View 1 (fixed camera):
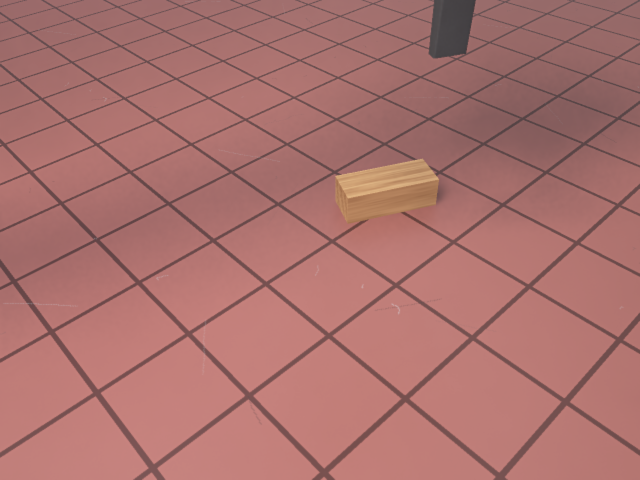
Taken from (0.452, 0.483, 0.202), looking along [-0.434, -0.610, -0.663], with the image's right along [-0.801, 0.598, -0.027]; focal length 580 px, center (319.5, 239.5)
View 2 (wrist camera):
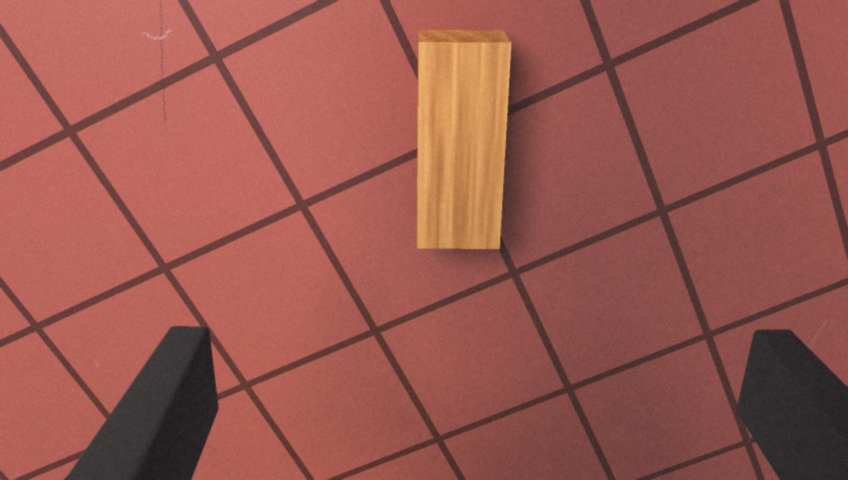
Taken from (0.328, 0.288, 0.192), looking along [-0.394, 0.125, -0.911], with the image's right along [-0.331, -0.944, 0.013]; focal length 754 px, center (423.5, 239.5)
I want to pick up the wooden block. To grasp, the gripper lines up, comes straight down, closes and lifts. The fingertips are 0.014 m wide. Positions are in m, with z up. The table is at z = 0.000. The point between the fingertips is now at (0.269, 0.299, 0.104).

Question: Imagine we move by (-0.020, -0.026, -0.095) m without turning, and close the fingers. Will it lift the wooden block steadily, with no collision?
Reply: No

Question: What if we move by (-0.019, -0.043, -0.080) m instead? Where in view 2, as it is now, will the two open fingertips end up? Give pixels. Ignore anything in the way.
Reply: (494, 189) and (802, 192)
